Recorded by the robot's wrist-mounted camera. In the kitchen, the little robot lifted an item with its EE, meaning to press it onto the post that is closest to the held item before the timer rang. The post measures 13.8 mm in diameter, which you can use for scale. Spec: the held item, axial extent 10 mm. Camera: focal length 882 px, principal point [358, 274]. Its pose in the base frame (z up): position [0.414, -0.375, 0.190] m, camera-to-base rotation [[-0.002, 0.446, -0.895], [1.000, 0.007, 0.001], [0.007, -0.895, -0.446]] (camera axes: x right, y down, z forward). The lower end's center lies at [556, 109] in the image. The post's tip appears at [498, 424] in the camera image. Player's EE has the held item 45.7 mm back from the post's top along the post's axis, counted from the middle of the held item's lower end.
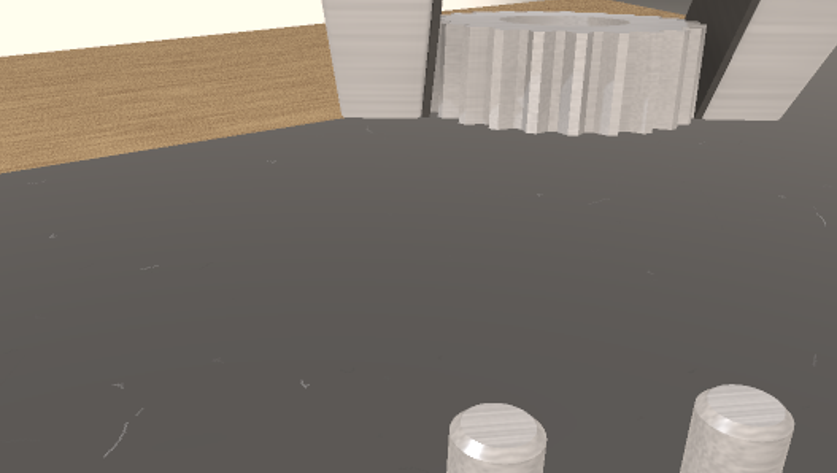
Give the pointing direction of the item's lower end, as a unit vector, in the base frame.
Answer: [0.10, 0.00, -0.99]
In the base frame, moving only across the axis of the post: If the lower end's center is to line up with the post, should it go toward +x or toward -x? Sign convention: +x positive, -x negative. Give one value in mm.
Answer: 0.0
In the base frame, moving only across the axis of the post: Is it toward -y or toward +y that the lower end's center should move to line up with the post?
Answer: -y
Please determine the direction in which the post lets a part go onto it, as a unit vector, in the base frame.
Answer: [0.00, 0.00, -1.00]
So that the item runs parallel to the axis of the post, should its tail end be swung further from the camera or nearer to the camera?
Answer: Nearer
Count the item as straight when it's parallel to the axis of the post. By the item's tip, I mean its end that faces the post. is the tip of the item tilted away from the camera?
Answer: no
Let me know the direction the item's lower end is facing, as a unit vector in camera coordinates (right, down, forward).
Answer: [-0.01, 0.94, 0.35]
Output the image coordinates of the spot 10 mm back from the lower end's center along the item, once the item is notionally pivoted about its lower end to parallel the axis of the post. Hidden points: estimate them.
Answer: [565, 23]
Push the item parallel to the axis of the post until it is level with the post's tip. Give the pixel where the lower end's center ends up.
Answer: [521, 424]
